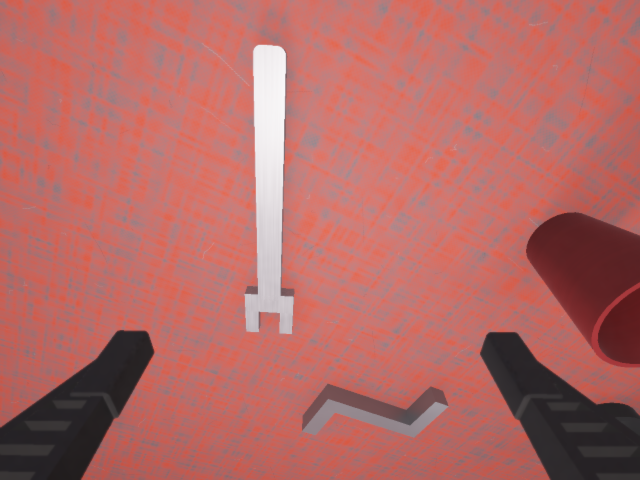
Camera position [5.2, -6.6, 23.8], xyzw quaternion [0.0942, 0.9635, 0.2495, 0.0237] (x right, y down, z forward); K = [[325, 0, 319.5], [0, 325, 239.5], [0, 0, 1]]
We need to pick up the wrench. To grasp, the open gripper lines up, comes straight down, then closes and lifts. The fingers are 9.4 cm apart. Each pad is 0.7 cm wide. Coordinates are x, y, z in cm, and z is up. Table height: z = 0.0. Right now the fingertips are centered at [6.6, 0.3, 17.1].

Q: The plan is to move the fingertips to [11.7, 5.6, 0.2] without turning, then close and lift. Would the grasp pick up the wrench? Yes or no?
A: Yes
